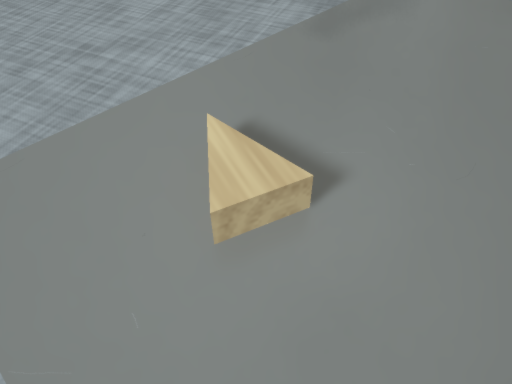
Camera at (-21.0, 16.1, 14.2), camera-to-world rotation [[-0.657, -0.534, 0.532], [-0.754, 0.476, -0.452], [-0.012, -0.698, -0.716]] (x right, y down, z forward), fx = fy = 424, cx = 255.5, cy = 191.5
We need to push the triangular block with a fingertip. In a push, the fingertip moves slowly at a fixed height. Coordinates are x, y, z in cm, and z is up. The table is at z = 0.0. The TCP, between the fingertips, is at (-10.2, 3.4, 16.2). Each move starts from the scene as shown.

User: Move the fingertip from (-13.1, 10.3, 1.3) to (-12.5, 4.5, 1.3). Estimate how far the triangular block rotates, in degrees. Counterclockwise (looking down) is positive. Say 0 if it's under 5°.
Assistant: 18

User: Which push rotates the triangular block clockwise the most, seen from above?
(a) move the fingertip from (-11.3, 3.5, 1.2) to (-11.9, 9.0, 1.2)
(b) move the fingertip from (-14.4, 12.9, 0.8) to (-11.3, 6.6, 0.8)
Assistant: (a)

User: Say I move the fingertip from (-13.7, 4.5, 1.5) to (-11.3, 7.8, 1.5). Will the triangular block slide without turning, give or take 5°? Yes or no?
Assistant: No

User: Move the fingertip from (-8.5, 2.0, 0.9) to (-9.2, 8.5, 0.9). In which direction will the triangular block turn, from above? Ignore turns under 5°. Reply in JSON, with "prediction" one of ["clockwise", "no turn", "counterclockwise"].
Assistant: {"prediction": "counterclockwise"}

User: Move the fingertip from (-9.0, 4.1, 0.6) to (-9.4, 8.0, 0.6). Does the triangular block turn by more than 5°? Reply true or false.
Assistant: true

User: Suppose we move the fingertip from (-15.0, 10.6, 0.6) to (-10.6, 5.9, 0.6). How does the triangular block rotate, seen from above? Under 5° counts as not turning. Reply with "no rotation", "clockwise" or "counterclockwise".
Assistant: counterclockwise
